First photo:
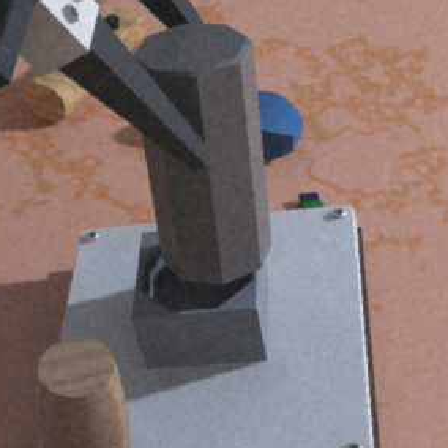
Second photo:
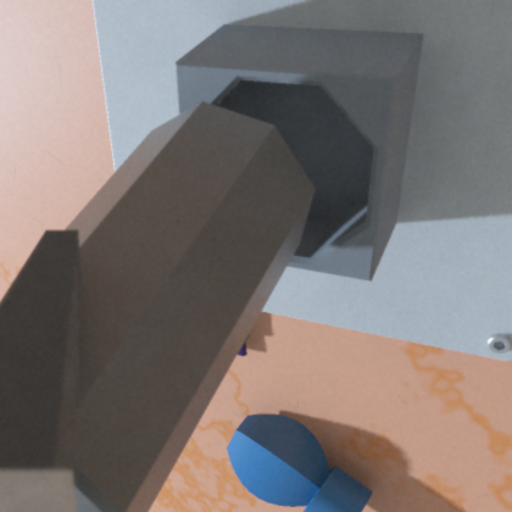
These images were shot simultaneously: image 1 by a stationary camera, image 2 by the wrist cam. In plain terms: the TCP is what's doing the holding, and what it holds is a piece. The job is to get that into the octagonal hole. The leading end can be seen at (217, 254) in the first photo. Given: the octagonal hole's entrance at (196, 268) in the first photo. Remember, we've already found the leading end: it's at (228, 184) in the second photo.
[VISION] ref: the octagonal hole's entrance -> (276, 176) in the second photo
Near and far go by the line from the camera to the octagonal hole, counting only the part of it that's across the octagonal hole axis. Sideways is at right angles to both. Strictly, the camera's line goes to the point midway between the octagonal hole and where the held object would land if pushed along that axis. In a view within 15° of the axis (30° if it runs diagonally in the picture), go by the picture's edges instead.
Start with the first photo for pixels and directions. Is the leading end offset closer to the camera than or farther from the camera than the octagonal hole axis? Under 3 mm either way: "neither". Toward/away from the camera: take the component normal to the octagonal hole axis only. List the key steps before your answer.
The first photo: leading end at (217, 254), octagonal hole at (196, 268)
The second photo: leading end at (228, 184), octagonal hole at (276, 176)
Let g be the gap along the axis, d the offset away from the first photo's camera, and s the offset to the right in the first photo
s ≈ 7.4 mm
In the first photo it looks 2.5 mm out along the axis: 0.72 g + 0.69 d - 0.01 s = 2.5
In the second photo it looks -6.2 mm across the axis (right is positive): 0.7 d - 0.72 s = -6.2
Solving: g = 4.8 mm, d = -1.2 mm
Final answer: neither
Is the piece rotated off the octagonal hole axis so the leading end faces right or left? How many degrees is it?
4° left
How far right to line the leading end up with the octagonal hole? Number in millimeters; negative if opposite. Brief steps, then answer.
Leading end at (217, 254), octagonal hole at (196, 268)
Gap along the axis ≈ 4.9 mm
Pushed straight in, it lands at (220, 265)
Its miss has a component of 23.4 px right
Scale that way ≈ 3.18 px/mm
Offset = 23.4 / 3.18 = 7.4 mm
Final answer: -7.4
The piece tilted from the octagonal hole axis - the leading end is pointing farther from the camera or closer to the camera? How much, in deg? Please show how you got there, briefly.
Leading end at (217, 254)
50 mm back along its center line: (198, 112)
If it were straight, that would be at (189, 127)
The difference has a component of 14.5 px farther from the camera
At about 2.11 px/mm, that's 14.5 / 2.11 = 6.9 mm
Its tail end leans asin(6.9 / 50) = 8° that way, so its leading end points closer to the camera
Final answer: 8° closer
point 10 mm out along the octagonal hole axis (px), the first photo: (190, 245)
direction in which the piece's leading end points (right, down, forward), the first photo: [0.12, 0.81, 0.57]
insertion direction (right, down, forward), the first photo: [0.18, 0.71, 0.68]
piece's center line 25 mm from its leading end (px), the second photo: (168, 269)
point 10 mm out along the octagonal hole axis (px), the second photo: (258, 201)
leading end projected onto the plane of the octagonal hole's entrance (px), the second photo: (238, 172)
